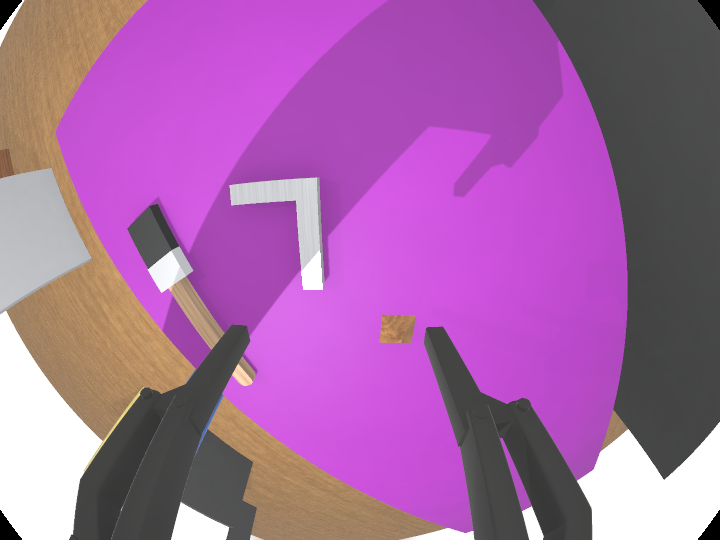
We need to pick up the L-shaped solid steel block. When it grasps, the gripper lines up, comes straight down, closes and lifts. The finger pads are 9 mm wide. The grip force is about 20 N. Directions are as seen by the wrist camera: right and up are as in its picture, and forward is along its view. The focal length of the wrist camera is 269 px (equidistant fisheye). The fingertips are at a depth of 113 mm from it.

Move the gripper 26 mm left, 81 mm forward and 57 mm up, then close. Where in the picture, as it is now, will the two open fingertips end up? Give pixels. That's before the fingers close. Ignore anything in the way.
(259, 233) and (363, 231)

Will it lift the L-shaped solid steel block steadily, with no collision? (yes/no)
yes

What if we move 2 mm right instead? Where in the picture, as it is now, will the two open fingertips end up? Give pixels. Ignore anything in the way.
(253, 334) and (429, 335)
